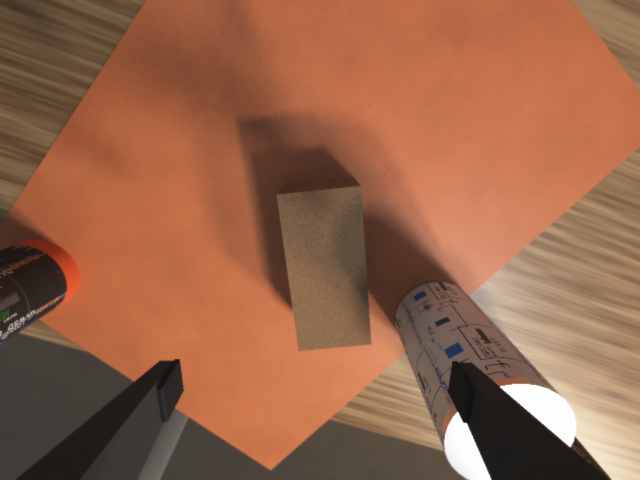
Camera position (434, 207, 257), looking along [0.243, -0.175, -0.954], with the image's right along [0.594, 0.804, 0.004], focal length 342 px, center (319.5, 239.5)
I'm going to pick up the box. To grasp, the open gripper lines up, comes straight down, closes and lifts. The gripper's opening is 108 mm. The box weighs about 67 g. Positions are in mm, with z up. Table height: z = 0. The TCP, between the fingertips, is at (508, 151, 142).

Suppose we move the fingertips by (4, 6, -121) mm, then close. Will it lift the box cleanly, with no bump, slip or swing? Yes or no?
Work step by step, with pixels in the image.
Open fingertips: (254, 263) and (400, 265)
Their height above the table: 20 mm
Way in: clear.
The fingers overlap it by 24 mm from their tips.
Width at the pads: 54 mm
Once gripped, the pads press on it about 5° from head-on.
Weight: about 67 g
Center of mass: (326, 263), 2 mm horizontally from the middle of where it's gripped
The pads can hold that.
Answer: Yes

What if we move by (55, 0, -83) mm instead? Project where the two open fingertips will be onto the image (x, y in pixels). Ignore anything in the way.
(285, 346) and (445, 347)

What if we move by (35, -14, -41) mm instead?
(235, 379) and (432, 381)

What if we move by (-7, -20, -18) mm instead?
(154, 359) and (389, 361)

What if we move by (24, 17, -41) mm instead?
(266, 336) and (471, 338)
